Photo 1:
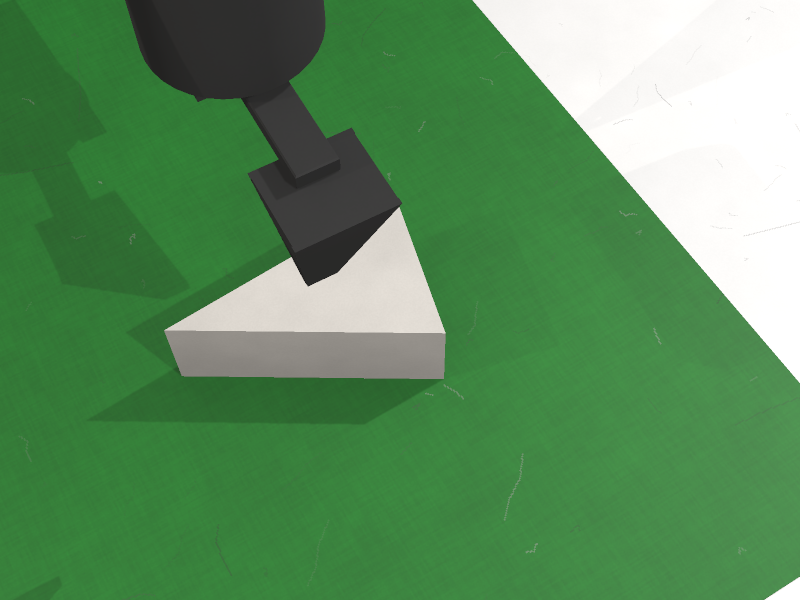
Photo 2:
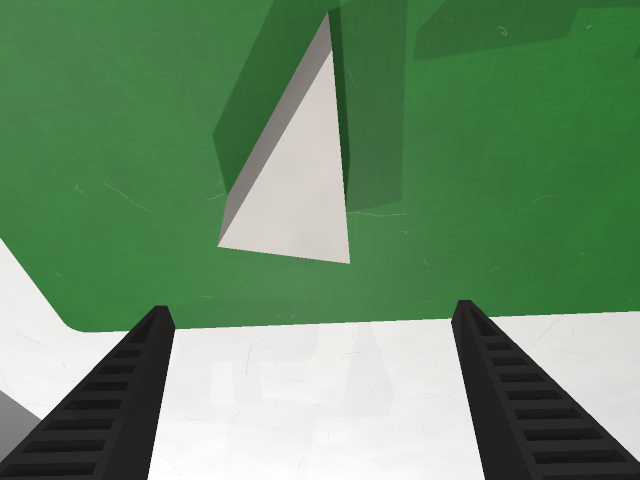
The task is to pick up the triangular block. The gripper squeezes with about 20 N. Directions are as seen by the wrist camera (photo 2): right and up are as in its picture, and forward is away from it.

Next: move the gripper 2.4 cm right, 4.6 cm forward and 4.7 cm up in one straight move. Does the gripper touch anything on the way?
No

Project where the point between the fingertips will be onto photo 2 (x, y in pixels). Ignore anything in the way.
[373, 184]

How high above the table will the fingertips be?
5.8 cm

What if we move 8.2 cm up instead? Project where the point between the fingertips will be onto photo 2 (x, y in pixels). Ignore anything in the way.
[313, 56]

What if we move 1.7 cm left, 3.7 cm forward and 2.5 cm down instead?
[273, 361]

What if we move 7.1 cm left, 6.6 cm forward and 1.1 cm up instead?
[165, 266]

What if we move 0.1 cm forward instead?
[313, 313]
